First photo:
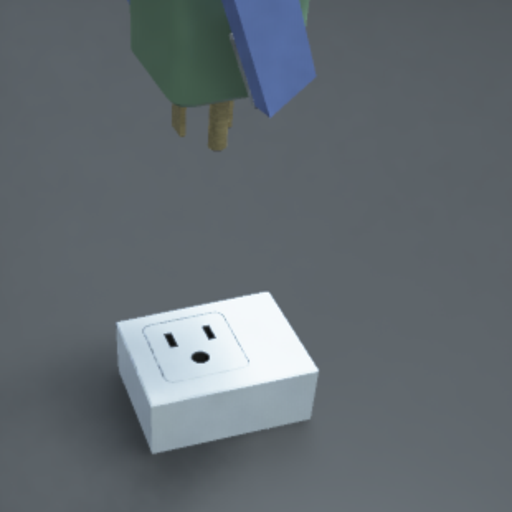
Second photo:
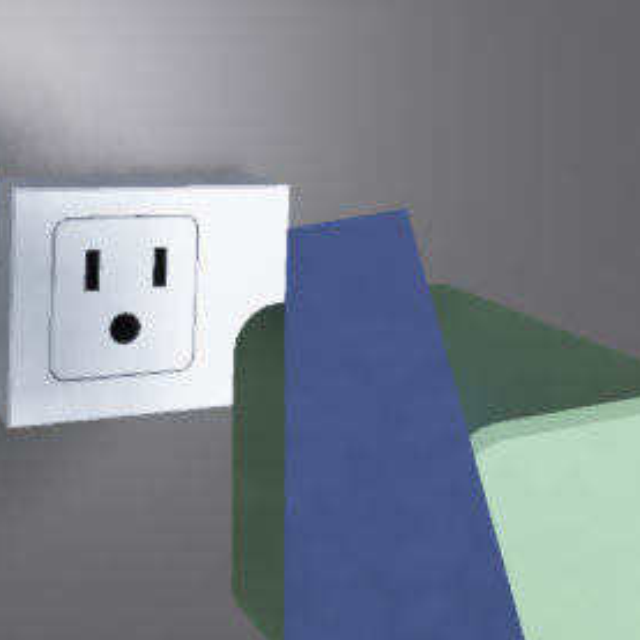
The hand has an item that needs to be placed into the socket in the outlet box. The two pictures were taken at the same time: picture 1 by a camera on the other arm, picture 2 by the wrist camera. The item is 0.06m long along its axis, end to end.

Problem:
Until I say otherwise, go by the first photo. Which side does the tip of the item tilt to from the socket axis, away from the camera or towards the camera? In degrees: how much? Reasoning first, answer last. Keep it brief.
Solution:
If it were straight, the item would be seen about 64° from end-on
It's seen about 63° from end-on
Its tail end leans 64 - 63 = 1° towards the camera, so its tip points away from the camera
=> 1° away

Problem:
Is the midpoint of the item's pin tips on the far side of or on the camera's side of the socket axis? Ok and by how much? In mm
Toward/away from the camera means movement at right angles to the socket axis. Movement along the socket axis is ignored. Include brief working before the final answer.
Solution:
The first photo: tip at (208, 136), socket at (194, 345)
The second photo: tip at (291, 400), socket at (125, 296)
Let g be the gap along the axis, d the offset away from the first photo's camera, and s the offset to the right in the first photo
s ≈ 2.3 mm
In the first photo it looks 52.1 mm out along the axis: 0.79 g + 0.62 d = 52.1
In the second photo it looks -1.7 mm across the axis (down is positive): -0.95 d - 0.31 s = -1.7
Solving: g = 65.1 mm, d = 1.0 mm
=> 1.0 mm to the far side

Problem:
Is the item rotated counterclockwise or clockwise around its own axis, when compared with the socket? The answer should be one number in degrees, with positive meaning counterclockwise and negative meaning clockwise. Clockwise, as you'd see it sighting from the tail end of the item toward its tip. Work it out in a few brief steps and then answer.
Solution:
Across its tip, its midline runs from (182, 141) to (234, 131)
Matched to the socket, that would run from (182, 141) to (235, 132)
So it's rolled about 2° counterclockwise
=> 2
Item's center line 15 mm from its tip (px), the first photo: (211, 75)
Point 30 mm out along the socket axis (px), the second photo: (181, 337)
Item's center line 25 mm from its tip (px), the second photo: (389, 470)
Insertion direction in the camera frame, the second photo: [-0.43, -0.11, 0.89]
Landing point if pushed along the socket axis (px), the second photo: (139, 294)
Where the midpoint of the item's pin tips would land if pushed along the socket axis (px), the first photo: (202, 343)

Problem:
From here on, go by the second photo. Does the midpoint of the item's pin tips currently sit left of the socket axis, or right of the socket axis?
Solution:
Right

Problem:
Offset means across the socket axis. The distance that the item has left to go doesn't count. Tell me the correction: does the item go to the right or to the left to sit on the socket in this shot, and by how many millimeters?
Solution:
To the left, 2.5 millimeters
